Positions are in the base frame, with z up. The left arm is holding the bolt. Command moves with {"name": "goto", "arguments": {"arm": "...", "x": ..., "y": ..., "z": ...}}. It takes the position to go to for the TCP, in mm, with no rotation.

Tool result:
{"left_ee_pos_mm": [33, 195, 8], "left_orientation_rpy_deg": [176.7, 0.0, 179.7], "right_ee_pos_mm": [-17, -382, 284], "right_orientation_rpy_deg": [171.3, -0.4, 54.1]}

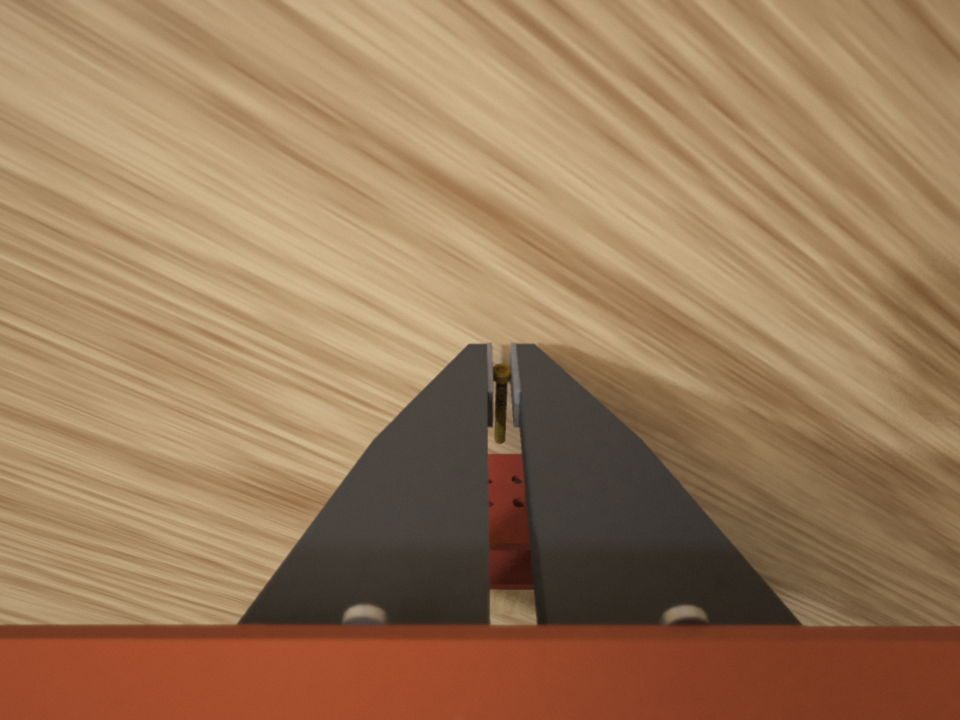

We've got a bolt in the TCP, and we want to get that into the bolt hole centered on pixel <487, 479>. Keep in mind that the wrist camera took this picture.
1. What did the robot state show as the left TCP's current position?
[33, 195, 8]

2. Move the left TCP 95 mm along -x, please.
{"name": "goto", "arguments": {"arm": "left", "x": -62, "y": 195, "z": 8}}
